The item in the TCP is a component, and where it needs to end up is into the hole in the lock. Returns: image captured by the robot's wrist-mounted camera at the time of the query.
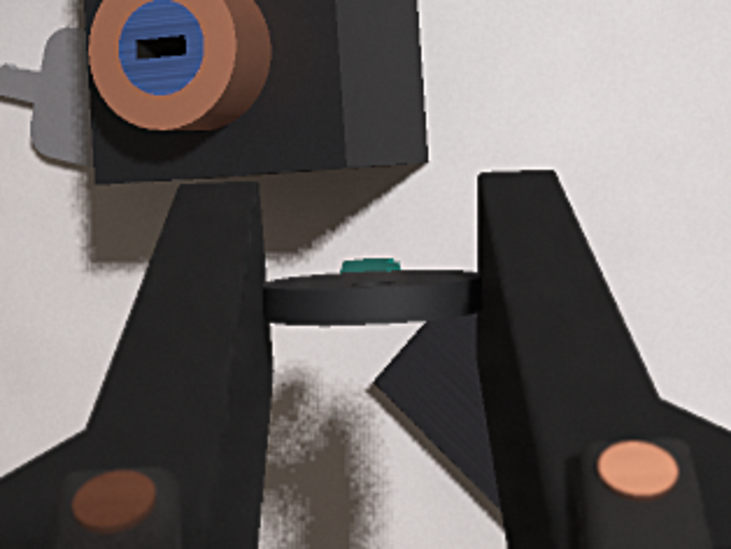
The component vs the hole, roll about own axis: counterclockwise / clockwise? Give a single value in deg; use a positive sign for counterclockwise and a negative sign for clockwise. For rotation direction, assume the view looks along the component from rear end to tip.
-2

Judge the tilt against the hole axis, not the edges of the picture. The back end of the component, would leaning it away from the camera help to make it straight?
Yes

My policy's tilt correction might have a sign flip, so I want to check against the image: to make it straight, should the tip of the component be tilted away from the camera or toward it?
The tip should be tilted toward the camera.

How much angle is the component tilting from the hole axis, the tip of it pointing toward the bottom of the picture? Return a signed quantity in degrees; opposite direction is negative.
2

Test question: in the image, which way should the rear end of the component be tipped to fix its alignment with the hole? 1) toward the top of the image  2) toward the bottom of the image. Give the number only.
2

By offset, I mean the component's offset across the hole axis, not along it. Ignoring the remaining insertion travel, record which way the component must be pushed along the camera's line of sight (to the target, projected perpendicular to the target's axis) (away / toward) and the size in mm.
Away, 31.4 mm

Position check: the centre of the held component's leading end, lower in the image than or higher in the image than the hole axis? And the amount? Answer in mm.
Lower, 28.8 mm
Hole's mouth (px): (161, 47)
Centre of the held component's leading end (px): (372, 266)
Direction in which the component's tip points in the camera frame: [-0.07, 0.05, 1.00]
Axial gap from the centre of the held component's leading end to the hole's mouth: 4.0 mm
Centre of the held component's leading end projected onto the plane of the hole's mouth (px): (383, 263)
